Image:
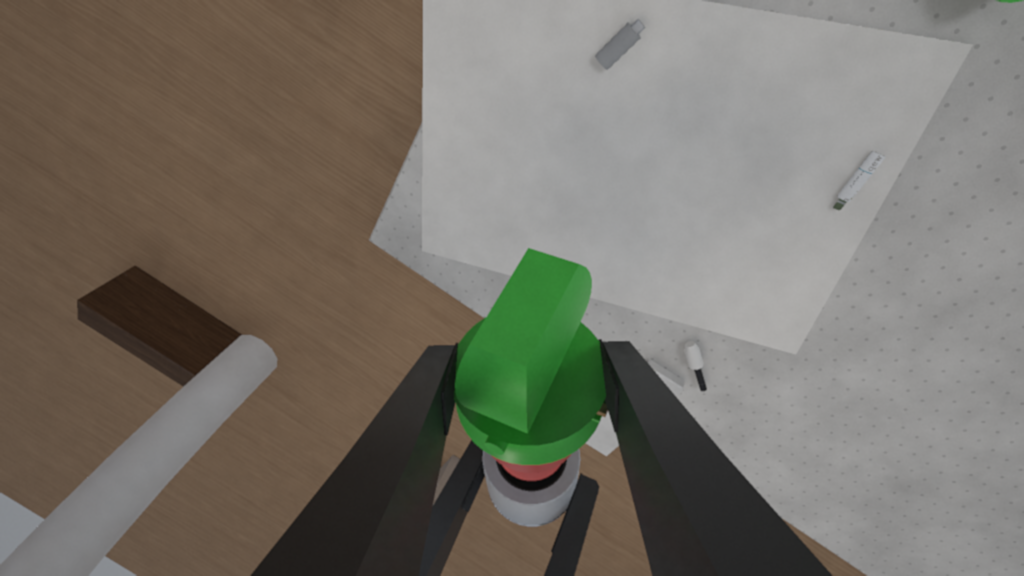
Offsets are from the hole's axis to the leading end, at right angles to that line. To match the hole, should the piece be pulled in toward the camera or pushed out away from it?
Pushed out
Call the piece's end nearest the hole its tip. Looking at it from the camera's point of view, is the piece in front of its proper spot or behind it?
front
